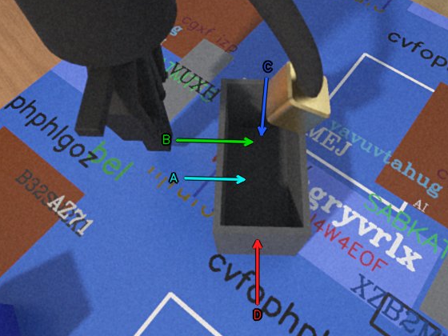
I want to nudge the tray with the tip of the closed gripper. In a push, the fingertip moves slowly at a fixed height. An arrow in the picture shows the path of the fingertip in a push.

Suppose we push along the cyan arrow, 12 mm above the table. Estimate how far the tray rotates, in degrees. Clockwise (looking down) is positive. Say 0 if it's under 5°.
0

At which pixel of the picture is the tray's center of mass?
(258, 171)

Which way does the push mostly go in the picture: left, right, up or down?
right

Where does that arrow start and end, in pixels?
From (185, 178) to (243, 179)
